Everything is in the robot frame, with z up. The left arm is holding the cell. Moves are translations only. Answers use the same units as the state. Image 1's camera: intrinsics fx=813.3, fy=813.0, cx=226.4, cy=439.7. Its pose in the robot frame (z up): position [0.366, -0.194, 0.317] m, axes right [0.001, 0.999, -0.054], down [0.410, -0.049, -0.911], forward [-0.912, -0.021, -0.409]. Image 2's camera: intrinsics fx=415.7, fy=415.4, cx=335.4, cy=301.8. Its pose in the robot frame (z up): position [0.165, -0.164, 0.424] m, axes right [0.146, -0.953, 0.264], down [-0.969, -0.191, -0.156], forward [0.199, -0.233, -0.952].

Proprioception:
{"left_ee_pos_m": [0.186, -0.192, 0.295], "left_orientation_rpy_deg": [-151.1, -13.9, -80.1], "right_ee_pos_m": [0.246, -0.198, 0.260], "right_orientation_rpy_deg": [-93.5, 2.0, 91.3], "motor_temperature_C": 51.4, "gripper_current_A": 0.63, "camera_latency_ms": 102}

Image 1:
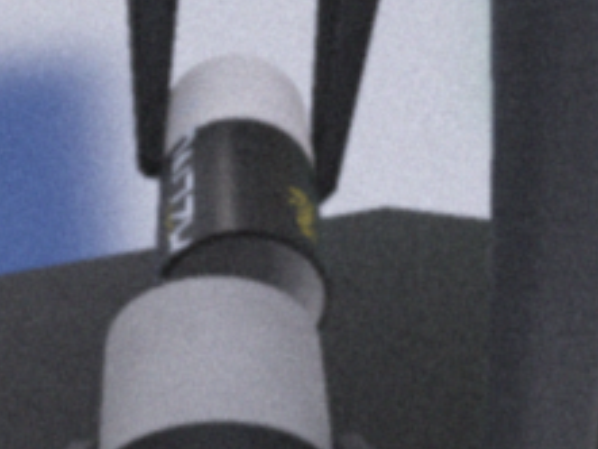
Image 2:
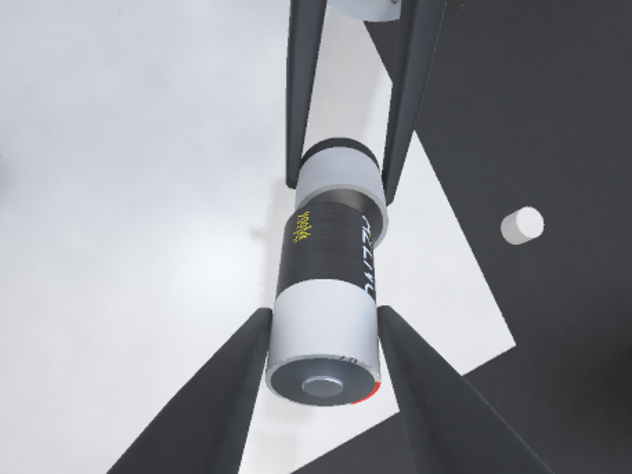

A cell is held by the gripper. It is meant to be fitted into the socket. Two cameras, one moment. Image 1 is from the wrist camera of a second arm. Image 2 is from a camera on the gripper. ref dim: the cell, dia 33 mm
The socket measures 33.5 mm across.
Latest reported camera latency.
102 ms
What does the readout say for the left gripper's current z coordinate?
0.295
